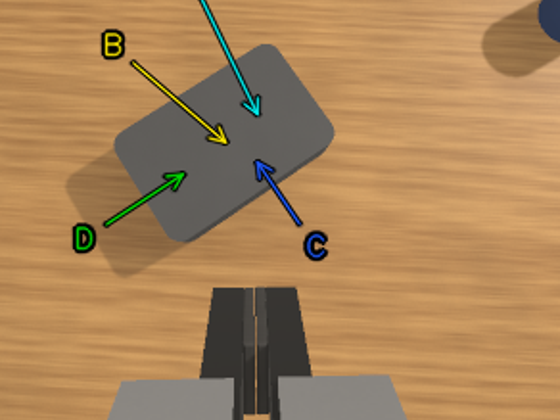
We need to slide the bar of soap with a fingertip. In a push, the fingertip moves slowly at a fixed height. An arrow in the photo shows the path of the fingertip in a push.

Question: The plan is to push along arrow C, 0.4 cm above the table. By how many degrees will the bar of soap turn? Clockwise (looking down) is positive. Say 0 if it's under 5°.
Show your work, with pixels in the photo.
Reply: The push goes from (299, 223) to (257, 162).
In the photo, it goes mostly up.
The center of mass is at (226, 143). Projected to the push's height, it's at (227, 147).
The push's line passes right of the center of mass.
Pushing up, right of the center of mass, turns it counterclockwise.
Answer: -8
